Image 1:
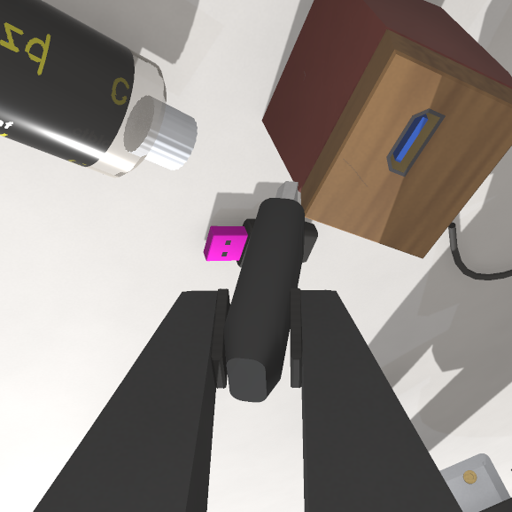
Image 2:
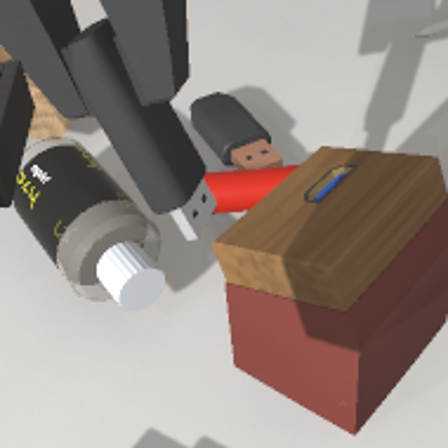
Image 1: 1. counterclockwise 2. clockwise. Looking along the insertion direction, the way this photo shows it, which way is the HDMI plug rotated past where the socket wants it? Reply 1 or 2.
1

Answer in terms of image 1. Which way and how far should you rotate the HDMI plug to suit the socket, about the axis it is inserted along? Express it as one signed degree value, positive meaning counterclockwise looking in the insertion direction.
-24°

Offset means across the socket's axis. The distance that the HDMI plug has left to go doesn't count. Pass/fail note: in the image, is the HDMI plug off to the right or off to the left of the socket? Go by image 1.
Off to the left

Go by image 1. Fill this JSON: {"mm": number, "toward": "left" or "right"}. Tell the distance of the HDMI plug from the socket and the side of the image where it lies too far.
{"mm": 29.2, "toward": "left"}

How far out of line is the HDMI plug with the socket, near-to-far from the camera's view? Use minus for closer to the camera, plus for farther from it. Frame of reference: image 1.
+8.6 mm

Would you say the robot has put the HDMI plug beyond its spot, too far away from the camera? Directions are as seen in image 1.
Yes

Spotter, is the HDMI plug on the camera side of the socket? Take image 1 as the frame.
No

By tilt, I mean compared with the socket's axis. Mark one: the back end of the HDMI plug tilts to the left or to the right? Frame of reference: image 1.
left

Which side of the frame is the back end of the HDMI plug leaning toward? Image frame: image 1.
Left
